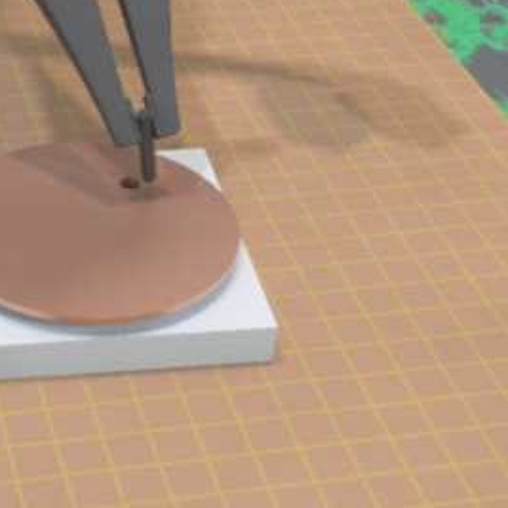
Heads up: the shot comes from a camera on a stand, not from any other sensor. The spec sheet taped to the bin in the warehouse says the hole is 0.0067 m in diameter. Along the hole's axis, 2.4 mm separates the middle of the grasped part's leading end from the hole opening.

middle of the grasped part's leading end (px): (149, 180)
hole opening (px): (129, 183)
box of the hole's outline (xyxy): [119, 177, 139, 189]
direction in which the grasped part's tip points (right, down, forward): [0.14, 0.72, 0.68]
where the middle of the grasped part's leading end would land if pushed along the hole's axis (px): (149, 186)
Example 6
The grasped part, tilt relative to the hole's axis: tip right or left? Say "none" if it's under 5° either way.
right
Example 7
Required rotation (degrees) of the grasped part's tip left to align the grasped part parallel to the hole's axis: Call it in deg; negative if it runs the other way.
8
